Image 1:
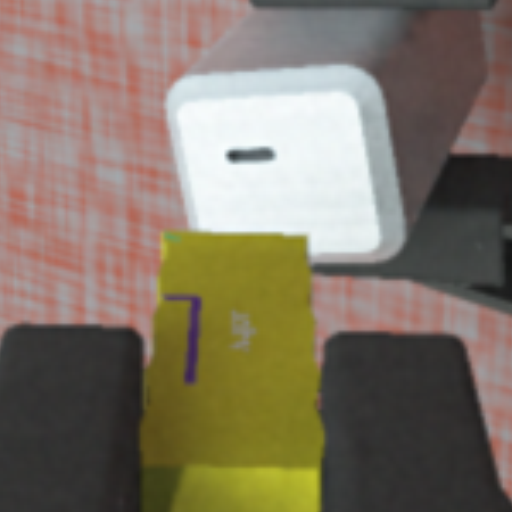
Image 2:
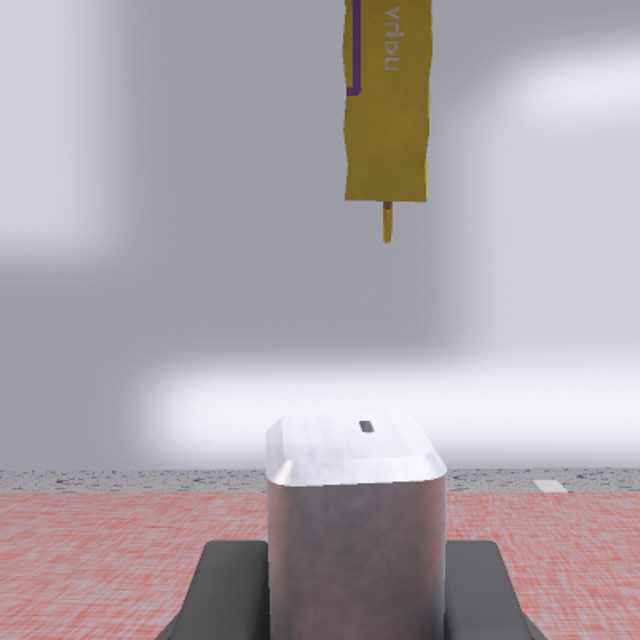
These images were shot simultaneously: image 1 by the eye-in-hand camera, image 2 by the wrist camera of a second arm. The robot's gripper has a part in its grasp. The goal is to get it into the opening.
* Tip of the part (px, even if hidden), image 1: (236, 246)
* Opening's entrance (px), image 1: (250, 155)
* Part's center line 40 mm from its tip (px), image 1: (230, 493)
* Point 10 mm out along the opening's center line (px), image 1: (221, 191)
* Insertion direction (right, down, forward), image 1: [0.32, -0.24, 0.92]
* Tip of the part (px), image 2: (387, 235)
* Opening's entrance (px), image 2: (366, 425)
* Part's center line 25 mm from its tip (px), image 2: (390, 24)
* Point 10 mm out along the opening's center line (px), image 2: (366, 359)
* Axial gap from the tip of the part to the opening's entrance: 28 mm
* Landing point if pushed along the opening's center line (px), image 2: (386, 443)
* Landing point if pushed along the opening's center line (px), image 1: (315, 137)
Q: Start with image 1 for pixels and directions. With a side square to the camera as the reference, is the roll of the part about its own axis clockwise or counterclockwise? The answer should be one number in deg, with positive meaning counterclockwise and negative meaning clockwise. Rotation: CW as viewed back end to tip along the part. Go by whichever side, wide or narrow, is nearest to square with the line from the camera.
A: 0.0
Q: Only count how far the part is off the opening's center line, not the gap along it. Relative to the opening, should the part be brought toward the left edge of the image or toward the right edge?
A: It should be brought toward the left edge.
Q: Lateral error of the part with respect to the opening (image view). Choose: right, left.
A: Right
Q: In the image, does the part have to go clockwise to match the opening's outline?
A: No.
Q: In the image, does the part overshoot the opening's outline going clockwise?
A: Yes.
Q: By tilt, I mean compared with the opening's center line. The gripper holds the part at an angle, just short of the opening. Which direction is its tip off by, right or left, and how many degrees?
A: Left, 17.9 degrees
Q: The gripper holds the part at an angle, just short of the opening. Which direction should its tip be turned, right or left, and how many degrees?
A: Right, 17.9 degrees
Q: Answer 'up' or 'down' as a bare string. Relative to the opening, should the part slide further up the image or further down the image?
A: down
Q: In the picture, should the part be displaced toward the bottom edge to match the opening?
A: Yes
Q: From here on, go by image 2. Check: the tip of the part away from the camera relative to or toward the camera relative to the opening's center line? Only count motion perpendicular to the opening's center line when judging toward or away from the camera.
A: Toward
